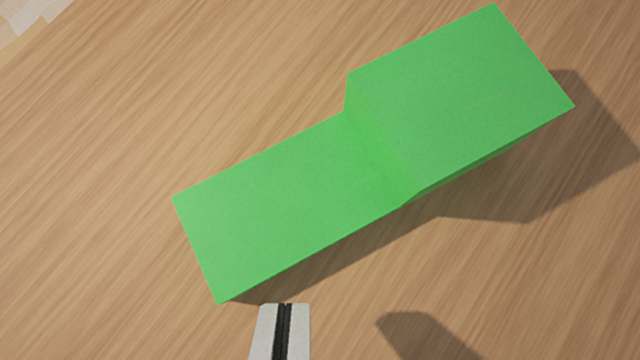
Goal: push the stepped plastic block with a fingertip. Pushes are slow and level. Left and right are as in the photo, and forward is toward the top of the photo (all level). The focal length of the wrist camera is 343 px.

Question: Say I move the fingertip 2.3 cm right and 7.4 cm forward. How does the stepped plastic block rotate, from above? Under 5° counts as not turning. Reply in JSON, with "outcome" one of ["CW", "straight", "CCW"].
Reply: {"outcome": "CW"}

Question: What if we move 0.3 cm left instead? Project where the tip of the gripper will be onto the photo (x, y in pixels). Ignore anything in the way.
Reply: [274, 308]

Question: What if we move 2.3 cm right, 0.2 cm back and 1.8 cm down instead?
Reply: [366, 306]
